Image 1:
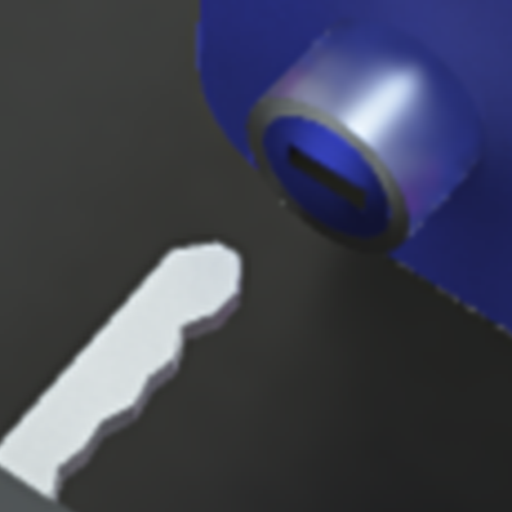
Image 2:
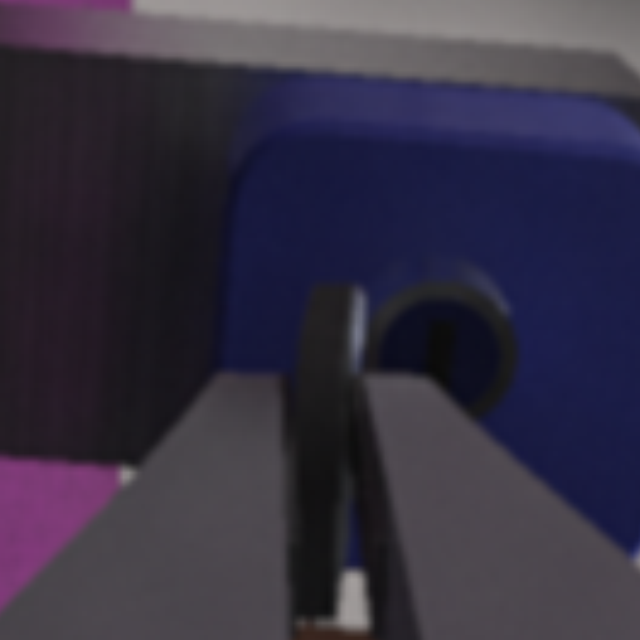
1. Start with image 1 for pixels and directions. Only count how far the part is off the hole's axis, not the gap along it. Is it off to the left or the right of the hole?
left

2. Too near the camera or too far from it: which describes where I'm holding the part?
Too far from it.

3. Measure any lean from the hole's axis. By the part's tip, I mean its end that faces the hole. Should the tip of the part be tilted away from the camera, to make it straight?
Yes

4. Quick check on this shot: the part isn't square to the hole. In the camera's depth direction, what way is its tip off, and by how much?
Toward the camera, 4.9°

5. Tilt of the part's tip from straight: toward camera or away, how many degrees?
Toward, 4.9°
